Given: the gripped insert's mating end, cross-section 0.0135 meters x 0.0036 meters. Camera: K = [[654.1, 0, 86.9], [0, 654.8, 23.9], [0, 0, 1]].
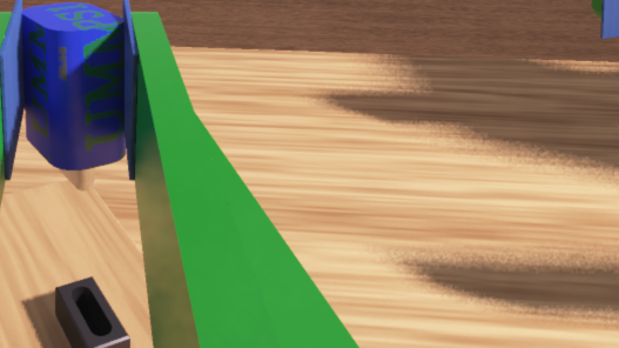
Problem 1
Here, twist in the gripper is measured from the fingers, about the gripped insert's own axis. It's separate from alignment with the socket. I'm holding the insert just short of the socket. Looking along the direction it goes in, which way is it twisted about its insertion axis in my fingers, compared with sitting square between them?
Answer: Counterclockwise

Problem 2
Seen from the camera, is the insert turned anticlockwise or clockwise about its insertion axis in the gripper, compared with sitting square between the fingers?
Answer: Anticlockwise

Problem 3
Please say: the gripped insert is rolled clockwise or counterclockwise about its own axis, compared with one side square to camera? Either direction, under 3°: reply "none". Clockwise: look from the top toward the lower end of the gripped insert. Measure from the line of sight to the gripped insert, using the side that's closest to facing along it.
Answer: Counterclockwise

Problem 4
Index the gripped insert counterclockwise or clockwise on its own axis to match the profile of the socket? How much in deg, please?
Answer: Clockwise, 2°

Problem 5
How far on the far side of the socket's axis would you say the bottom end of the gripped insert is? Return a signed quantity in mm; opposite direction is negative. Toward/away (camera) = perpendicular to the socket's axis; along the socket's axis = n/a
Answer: 5.4

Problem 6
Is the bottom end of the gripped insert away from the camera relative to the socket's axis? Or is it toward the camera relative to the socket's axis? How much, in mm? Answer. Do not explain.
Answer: Away, 5.4 mm

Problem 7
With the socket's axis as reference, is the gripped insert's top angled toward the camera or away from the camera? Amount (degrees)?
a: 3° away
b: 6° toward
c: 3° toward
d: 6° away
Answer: d

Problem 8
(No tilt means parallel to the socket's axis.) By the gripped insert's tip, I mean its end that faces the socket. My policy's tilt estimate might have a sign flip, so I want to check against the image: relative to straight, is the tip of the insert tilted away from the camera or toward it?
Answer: The tip is tilted toward the camera.

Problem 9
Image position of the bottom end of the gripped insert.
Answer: [75, 176]

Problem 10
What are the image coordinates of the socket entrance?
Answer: [90, 310]

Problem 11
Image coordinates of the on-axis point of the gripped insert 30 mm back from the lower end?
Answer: [71, 31]

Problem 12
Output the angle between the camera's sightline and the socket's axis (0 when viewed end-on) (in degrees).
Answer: 46°

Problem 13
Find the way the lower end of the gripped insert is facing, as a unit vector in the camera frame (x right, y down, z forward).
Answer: [0.02, 0.97, 0.24]

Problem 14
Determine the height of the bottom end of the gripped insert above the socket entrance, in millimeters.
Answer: 28.8 mm

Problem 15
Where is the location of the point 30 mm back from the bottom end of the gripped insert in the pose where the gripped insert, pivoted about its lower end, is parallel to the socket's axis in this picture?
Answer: [74, 37]

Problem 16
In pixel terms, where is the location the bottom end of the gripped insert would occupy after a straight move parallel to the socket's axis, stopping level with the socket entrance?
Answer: [75, 291]
